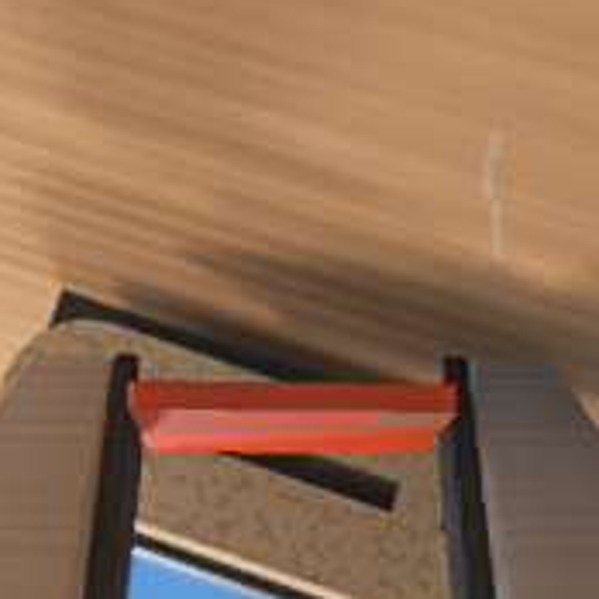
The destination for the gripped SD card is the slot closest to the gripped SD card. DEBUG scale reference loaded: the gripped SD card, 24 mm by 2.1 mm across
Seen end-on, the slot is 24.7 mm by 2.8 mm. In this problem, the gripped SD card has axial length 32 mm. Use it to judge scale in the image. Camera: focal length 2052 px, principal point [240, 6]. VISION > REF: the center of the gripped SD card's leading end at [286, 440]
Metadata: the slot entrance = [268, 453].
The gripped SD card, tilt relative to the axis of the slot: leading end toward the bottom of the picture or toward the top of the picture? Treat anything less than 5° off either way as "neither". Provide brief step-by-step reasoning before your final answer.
Leading end at [286, 440]
30 mm back along its center line: [292, 399]
If it were straight, that would be at [288, 398]
The difference has a component of 1.6 px toward the bottom of the picture
At about 13.6 px/mm, that's 1.6 / 13.6 = 0.1 mm
Its rear end leans asin(0.1 / 30) = 0° that way
Answer: neither

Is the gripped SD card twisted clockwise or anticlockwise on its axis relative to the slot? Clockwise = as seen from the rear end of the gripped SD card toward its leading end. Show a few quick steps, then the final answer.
Across its leading end, its midline runs from [150, 439] to [422, 441]
Matched to the slot, that would run from [158, 395] to [416, 486]
So it's rolled about 19° anticlockwise
Answer: Anticlockwise

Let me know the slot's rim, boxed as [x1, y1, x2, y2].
[137, 394, 400, 513]

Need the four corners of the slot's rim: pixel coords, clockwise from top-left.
[147, 394], [400, 483], [391, 513], [137, 424]

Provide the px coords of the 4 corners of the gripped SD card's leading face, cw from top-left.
[150, 426], [422, 429], [422, 454], [150, 451]

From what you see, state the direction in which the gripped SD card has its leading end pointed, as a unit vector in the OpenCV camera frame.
[0.01, 0.30, 0.95]

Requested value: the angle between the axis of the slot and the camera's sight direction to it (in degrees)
6°

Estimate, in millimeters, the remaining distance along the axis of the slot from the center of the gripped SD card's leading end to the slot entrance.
Hard to tell from nearly end-on: probably 0 to 14 mm. A side view would settle it.

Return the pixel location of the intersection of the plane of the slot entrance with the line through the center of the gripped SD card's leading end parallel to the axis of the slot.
[286, 450]

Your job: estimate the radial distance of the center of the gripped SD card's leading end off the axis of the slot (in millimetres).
1.7 mm
